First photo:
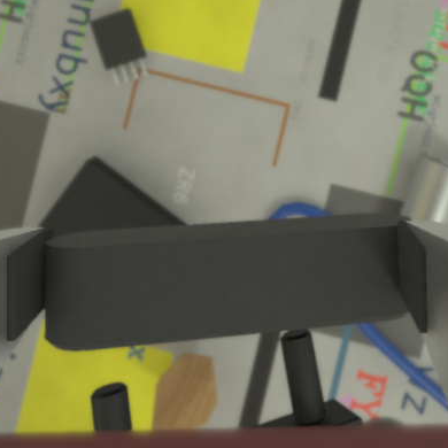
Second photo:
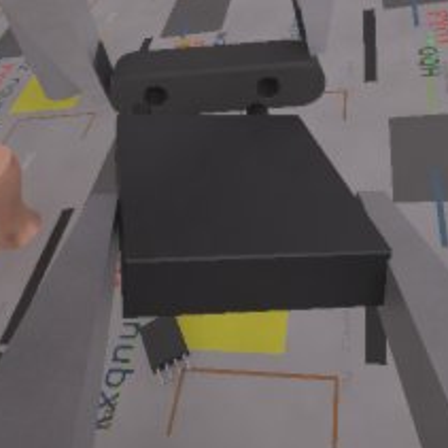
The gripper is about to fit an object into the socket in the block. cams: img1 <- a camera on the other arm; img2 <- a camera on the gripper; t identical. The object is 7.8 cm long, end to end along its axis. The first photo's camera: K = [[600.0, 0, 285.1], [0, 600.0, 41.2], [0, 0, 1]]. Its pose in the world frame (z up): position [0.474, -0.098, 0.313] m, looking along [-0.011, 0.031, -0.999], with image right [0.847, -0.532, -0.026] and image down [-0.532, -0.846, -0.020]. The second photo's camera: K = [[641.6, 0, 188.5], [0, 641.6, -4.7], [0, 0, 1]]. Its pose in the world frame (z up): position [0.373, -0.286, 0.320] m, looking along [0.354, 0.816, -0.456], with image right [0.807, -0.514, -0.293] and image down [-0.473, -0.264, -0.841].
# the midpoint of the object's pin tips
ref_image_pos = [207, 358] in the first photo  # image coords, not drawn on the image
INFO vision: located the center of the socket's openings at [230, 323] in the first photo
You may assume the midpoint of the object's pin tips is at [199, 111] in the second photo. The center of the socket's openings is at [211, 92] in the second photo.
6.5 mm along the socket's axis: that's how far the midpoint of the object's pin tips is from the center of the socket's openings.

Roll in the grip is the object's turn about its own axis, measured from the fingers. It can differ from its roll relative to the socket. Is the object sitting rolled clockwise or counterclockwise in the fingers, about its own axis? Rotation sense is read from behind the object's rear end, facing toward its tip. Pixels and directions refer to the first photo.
Clockwise
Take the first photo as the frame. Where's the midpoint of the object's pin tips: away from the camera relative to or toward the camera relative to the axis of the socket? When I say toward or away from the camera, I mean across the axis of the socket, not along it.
Away
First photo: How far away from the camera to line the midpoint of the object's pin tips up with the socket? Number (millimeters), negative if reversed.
-1.9
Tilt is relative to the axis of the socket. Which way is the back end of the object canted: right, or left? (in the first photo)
It's canted right.
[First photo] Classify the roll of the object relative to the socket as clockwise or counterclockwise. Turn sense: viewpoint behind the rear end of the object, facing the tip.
Clockwise
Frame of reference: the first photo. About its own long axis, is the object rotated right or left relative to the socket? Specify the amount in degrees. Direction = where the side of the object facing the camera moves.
Right, 8.7°
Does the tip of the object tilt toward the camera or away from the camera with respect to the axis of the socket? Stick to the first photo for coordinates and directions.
Away
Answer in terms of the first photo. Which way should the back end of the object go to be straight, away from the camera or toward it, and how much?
Away from the camera, 6.1 degrees.
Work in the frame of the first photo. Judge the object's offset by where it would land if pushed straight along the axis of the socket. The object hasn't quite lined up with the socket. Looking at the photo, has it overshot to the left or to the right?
It has overshot to the left.
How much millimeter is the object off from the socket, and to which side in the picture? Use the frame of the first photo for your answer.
4.4 mm to the left
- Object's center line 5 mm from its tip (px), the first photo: [211, 387]
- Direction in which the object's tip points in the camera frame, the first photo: [-0.19, -0.96, 0.21]
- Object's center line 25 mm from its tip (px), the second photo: [212, 150]
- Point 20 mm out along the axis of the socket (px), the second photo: [214, 129]
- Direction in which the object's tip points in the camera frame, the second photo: [-0.13, -0.25, 0.96]
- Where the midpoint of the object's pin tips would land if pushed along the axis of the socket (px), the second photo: [198, 100]
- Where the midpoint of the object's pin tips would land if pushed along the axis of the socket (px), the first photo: [206, 321]
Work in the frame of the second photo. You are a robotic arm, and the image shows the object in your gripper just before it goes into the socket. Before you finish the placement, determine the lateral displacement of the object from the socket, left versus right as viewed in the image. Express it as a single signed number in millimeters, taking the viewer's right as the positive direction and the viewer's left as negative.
-4.2 mm
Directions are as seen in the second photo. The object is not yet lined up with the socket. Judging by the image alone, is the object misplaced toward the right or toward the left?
Toward the left
